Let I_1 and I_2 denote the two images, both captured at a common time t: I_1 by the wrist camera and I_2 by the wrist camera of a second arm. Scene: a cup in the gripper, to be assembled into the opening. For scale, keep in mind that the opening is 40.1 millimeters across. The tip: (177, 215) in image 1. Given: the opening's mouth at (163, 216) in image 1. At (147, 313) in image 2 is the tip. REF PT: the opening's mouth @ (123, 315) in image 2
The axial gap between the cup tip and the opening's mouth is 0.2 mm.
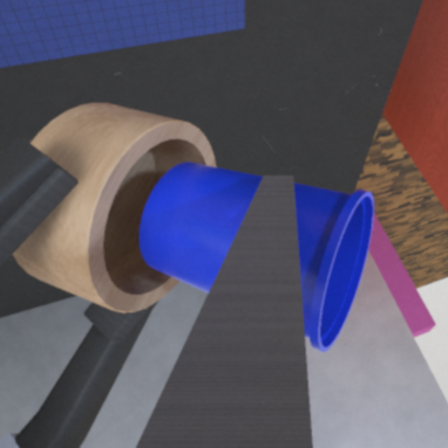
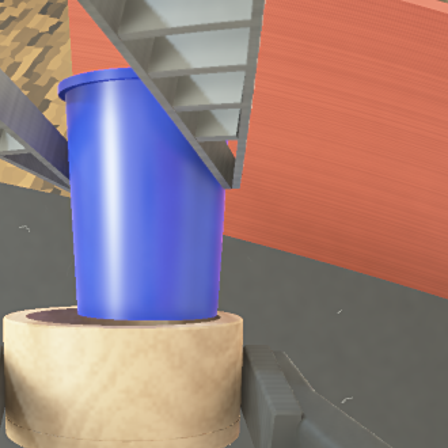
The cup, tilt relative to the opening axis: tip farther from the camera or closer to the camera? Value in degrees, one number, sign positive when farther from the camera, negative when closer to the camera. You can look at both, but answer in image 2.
0
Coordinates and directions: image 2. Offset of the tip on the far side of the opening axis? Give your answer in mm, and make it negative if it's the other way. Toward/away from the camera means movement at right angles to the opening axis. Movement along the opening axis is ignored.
+2.7
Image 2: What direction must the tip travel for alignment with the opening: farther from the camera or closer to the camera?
Closer
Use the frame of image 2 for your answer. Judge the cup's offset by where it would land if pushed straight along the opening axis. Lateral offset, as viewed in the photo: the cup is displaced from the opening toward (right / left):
Right
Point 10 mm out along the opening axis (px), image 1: (197, 227)
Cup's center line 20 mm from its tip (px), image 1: (244, 236)
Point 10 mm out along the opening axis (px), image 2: (123, 266)
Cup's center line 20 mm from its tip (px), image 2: (148, 217)
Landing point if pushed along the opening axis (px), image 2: (147, 314)
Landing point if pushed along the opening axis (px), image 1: (177, 215)
